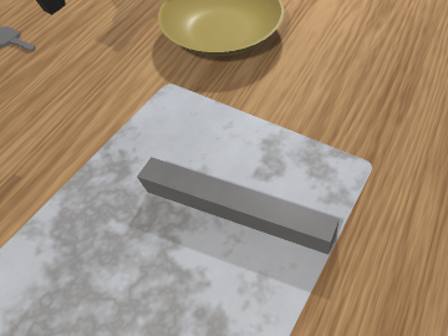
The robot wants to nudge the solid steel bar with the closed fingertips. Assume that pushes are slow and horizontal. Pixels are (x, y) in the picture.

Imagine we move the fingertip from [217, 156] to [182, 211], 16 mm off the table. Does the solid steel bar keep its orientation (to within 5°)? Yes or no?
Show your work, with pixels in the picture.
In the picture, it goes mostly down.
The center of mass is at [237, 204].
The push's line passes left of the center of mass.
Pushing down, left of the center of mass, turns it counterclockwise.
Answer: No
